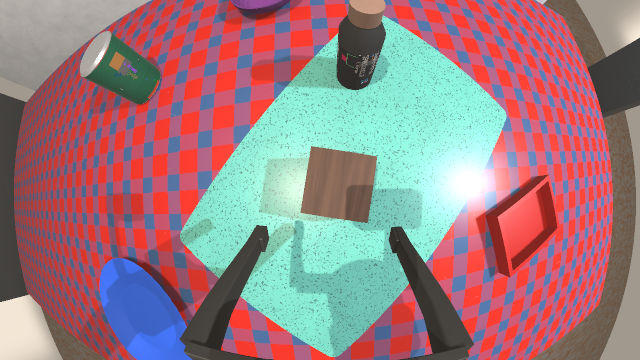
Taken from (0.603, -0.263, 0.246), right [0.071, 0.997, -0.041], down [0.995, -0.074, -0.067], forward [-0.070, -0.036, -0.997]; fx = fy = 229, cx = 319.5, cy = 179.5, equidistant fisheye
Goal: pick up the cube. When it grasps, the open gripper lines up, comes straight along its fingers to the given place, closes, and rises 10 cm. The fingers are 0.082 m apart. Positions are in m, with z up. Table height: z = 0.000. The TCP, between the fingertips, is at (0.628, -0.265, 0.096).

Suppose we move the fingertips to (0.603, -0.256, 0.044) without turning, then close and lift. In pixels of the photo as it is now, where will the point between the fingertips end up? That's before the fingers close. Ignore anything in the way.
(336, 195)

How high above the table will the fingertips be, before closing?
0.044 m

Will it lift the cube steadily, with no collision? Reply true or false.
true

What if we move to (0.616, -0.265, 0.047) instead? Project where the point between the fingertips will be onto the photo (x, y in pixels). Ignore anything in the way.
(328, 210)

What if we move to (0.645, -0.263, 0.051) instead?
(331, 244)

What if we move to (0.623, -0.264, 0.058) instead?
(329, 220)

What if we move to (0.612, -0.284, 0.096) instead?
(298, 211)

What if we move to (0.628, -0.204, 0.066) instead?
(403, 221)

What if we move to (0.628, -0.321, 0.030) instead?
(271, 225)

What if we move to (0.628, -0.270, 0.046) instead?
(323, 225)

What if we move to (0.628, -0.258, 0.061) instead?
(337, 226)
